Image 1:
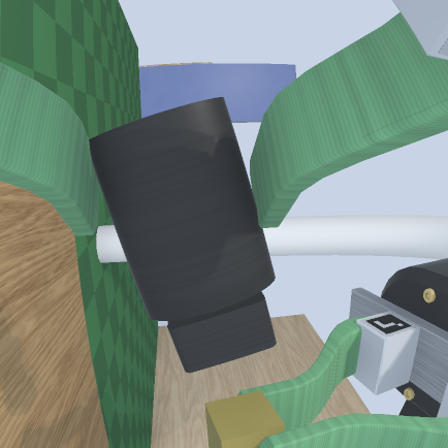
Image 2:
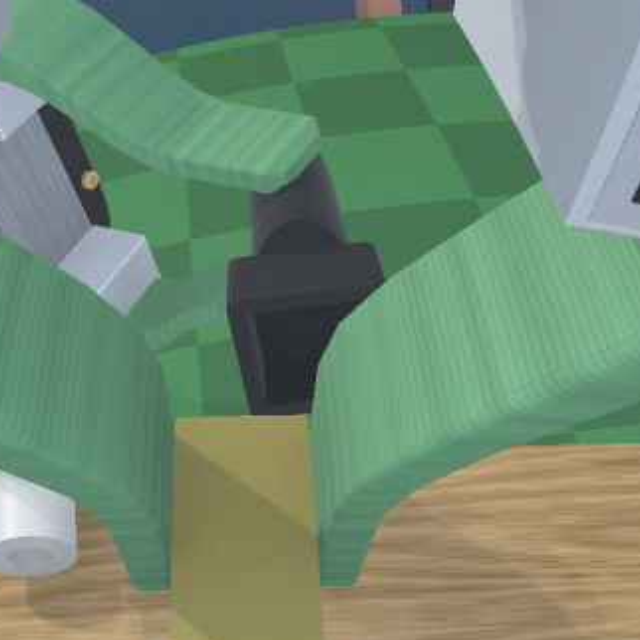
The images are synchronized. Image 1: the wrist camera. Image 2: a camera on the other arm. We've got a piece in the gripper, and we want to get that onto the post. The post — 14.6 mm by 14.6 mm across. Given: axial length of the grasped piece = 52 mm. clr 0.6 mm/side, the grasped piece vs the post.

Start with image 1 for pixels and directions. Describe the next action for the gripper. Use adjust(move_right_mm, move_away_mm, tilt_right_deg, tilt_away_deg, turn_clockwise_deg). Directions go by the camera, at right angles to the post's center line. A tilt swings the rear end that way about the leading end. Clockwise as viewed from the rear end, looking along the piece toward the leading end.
adjust(3.4, -9.4, 12, 3, -9)

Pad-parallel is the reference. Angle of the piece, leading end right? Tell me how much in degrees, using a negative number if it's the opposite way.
16

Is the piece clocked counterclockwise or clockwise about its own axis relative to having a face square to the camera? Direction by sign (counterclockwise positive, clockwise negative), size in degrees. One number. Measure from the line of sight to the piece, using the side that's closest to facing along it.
-1
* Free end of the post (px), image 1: (243, 413)
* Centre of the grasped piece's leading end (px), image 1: (225, 338)
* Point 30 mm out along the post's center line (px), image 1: (238, 297)
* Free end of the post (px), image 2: (242, 452)
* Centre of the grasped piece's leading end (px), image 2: (315, 355)
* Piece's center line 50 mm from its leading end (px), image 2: (294, 205)
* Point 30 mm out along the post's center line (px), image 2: (238, 282)
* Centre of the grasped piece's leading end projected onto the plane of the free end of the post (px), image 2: (325, 453)
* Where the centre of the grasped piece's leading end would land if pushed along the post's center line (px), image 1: (228, 391)
